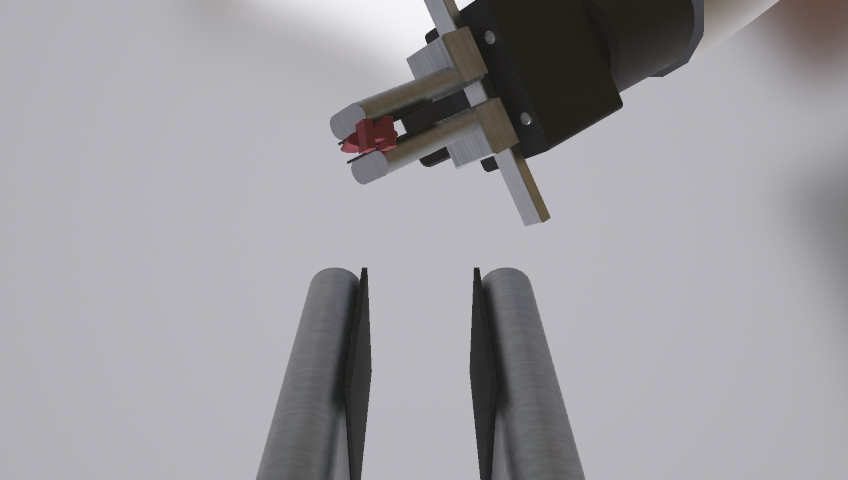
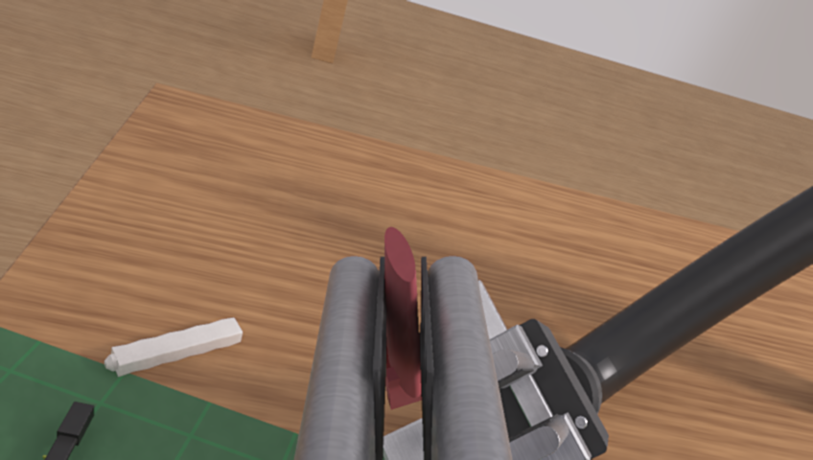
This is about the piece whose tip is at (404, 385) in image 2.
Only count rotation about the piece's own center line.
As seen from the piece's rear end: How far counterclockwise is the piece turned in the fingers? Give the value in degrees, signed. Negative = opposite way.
+18
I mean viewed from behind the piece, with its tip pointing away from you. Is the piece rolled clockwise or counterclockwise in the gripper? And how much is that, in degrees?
Counterclockwise, 18 degrees
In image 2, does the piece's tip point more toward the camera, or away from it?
Away
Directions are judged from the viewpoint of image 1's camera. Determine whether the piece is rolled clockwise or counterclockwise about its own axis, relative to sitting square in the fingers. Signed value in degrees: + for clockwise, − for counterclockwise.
+18
